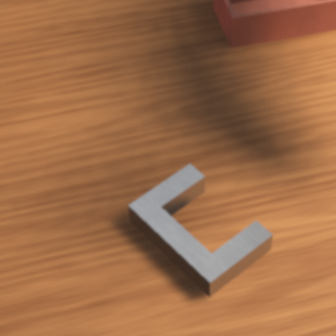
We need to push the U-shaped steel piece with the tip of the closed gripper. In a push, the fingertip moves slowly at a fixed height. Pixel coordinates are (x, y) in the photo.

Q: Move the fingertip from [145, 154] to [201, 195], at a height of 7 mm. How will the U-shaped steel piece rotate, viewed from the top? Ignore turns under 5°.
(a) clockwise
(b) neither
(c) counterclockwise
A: a
